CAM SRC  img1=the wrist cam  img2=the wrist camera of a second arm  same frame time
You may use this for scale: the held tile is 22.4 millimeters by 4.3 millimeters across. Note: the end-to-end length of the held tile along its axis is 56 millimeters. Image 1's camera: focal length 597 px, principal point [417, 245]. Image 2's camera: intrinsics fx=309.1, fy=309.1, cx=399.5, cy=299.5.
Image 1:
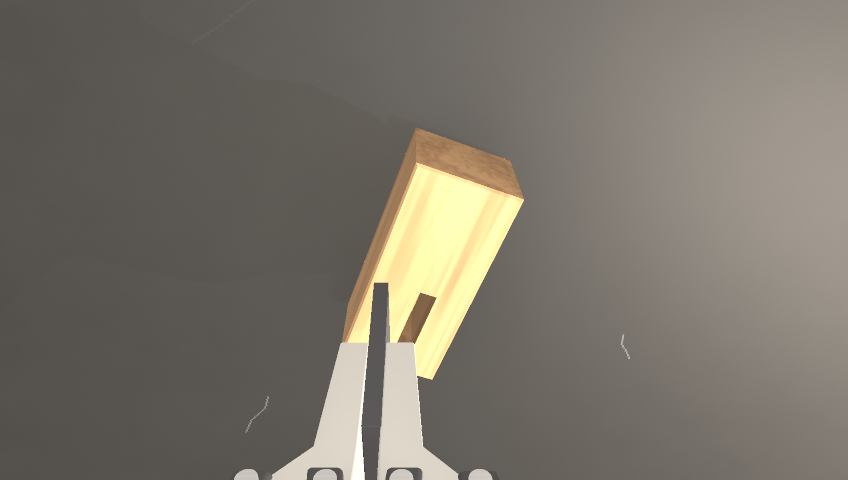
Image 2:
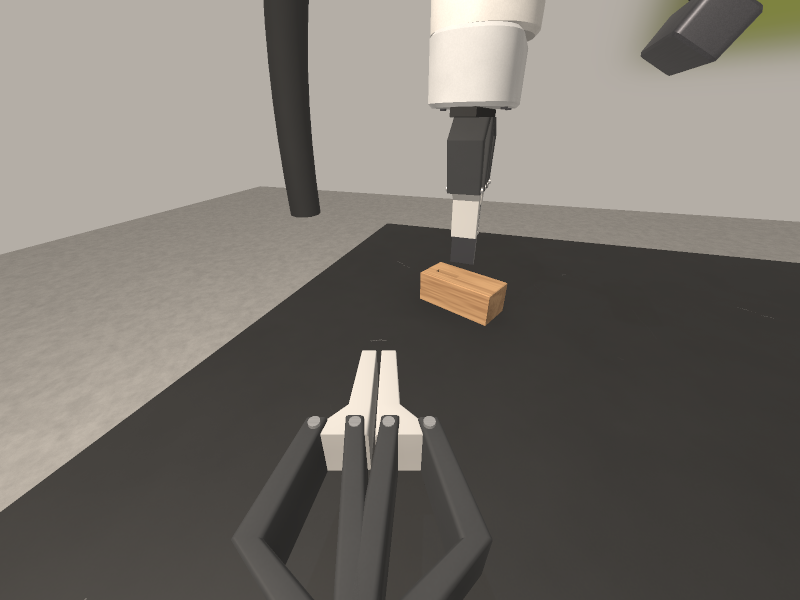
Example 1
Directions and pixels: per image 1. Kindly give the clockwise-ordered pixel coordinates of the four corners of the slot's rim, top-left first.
[419, 292], [436, 297], [411, 351], [394, 347]
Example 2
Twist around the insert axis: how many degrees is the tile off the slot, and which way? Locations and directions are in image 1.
20°, counterclockwise
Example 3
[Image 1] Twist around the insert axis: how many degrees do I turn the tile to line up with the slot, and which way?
20°, clockwise
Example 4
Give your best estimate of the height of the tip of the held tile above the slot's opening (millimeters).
9.2 mm
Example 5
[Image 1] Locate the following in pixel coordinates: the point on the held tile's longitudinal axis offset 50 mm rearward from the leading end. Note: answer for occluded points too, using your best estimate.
[374, 439]
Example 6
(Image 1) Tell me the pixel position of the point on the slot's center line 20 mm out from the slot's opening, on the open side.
[415, 364]
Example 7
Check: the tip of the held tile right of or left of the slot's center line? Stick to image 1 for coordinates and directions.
Left
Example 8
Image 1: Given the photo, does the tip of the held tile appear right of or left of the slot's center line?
Left
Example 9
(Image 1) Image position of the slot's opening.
[415, 322]
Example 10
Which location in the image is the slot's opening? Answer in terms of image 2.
[447, 273]
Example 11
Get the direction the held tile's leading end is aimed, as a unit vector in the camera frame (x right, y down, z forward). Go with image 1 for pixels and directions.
[-0.01, -0.50, 0.87]
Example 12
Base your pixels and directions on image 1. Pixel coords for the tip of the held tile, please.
[382, 312]
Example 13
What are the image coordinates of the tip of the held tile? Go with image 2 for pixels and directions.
[461, 262]
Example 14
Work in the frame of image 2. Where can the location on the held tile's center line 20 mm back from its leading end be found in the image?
[463, 243]
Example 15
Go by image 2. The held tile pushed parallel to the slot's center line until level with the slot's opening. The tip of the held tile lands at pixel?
[461, 270]
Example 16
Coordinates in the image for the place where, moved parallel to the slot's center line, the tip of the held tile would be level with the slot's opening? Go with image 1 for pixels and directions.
[383, 295]
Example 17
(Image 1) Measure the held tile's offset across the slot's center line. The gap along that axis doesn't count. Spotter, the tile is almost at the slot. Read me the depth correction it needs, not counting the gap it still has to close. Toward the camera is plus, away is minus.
-10.8 mm
